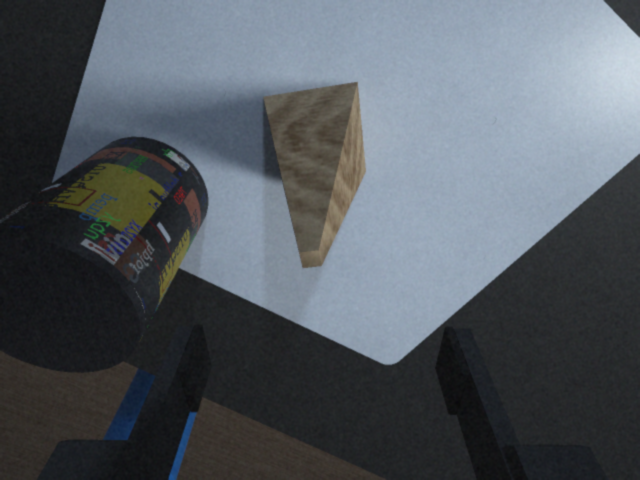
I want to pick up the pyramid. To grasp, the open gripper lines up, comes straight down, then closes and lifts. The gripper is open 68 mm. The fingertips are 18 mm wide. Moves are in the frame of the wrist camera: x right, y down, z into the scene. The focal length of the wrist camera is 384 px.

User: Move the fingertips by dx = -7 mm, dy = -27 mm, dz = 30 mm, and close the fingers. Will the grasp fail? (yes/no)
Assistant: no
